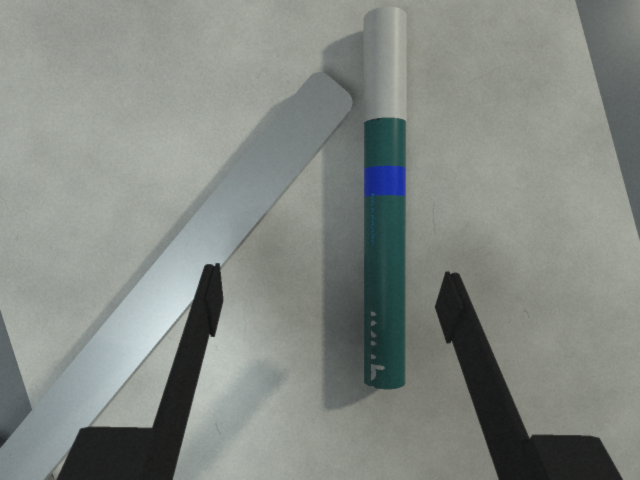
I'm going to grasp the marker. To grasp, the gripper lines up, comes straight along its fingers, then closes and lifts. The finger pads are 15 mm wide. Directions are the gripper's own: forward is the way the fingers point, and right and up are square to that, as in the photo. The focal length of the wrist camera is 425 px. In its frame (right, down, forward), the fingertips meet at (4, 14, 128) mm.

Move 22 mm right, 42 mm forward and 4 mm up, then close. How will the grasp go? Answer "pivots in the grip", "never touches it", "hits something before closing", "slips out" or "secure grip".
secure grip
